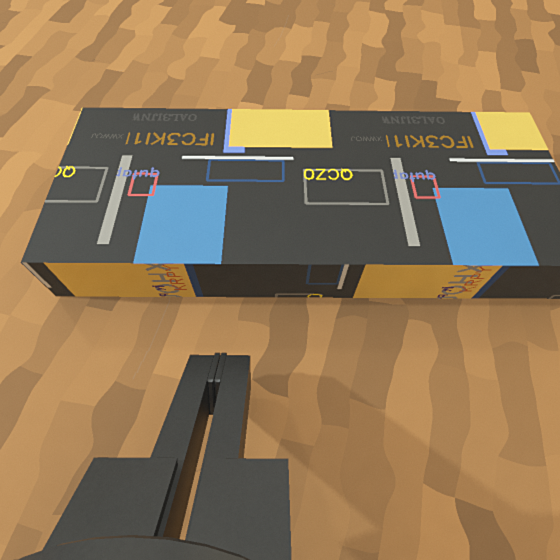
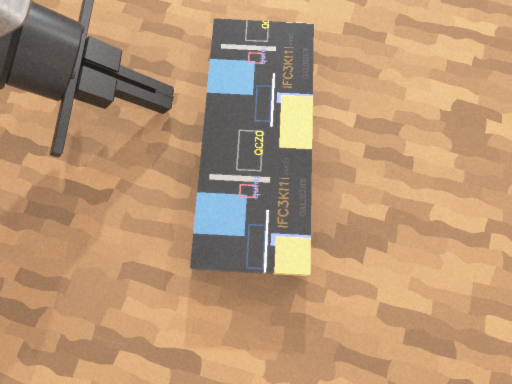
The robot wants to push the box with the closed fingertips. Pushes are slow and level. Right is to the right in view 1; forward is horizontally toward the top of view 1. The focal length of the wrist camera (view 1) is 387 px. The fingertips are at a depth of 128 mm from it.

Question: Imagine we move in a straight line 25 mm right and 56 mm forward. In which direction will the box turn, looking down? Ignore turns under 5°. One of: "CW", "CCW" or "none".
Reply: none

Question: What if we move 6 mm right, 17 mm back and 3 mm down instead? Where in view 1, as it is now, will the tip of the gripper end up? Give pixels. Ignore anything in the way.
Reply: (236, 424)

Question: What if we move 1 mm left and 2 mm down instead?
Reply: (219, 370)

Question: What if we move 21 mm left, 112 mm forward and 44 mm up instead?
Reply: (174, 41)

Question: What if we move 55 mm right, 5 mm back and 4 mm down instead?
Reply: (385, 386)
